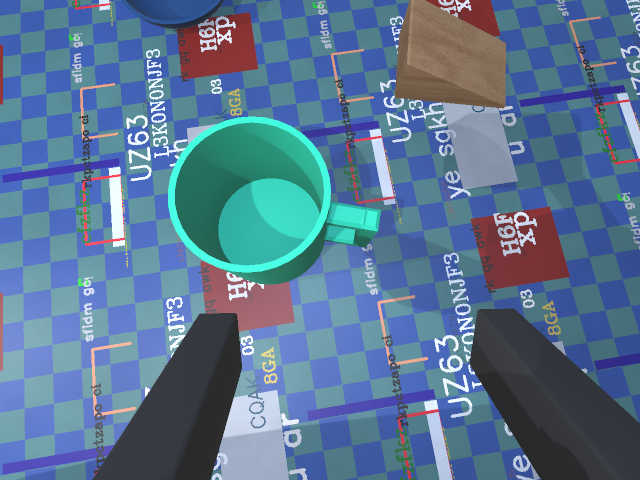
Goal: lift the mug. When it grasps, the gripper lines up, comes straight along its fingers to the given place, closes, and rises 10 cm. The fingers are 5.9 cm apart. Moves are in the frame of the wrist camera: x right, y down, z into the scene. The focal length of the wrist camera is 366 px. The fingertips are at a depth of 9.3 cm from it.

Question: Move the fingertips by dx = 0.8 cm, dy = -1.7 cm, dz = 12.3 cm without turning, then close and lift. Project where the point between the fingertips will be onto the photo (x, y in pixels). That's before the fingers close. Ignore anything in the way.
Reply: [348, 254]

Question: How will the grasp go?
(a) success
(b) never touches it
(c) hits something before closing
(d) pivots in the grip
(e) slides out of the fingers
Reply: c
